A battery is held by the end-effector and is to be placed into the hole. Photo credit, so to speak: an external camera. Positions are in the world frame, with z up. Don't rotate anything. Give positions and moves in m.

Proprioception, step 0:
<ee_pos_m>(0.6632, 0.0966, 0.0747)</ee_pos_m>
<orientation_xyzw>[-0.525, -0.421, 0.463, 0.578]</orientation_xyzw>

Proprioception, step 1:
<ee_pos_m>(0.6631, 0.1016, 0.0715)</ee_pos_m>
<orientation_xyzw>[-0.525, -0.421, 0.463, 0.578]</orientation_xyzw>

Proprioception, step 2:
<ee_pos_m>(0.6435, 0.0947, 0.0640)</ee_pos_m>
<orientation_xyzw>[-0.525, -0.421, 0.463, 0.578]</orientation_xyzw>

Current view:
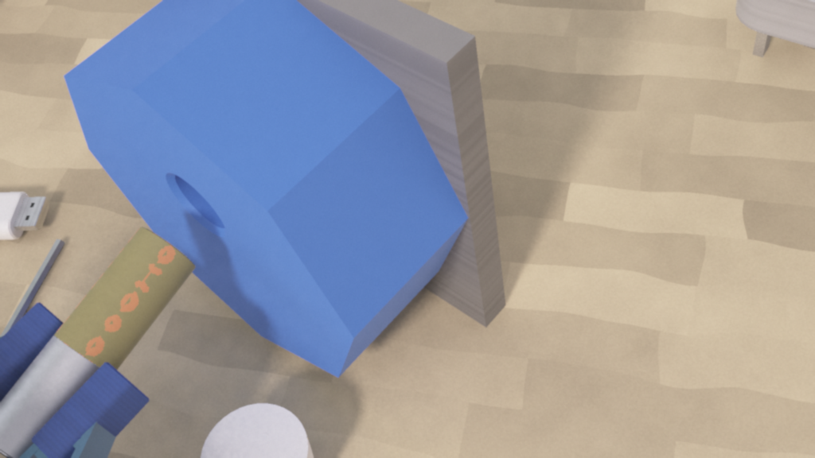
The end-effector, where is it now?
(0.6435, 0.0947, 0.0640)
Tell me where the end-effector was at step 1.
(0.6631, 0.1016, 0.0715)
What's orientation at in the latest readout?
[-0.525, -0.421, 0.463, 0.578]
